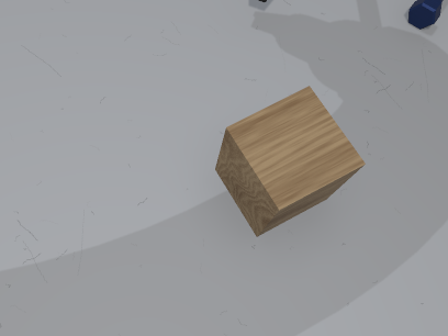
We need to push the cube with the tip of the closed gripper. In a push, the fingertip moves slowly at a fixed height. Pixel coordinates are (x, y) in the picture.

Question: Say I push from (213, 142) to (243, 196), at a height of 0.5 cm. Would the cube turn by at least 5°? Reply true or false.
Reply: true
